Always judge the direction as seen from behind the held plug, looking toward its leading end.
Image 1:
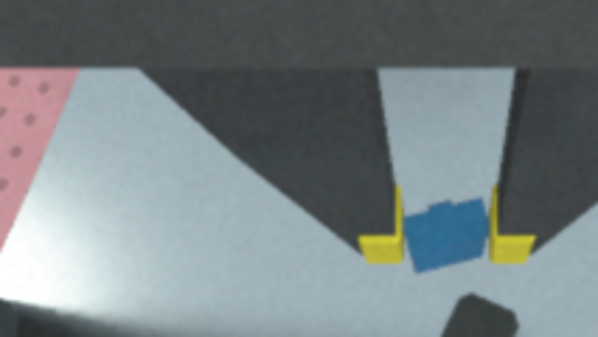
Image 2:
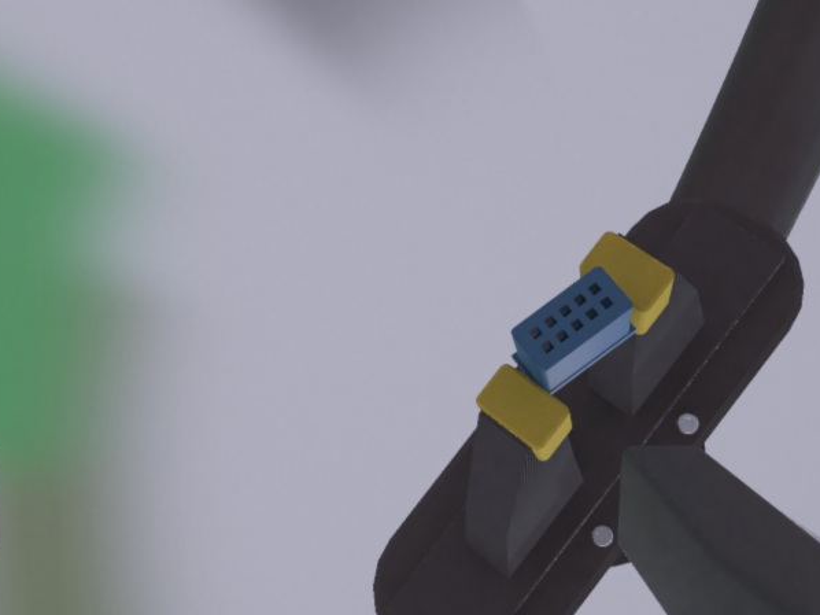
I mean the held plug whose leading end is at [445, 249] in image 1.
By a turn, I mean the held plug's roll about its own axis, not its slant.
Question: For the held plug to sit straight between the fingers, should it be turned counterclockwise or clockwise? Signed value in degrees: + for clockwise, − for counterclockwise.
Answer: 15.4
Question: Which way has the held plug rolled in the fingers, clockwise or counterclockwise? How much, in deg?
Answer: counterclockwise, 15.4°
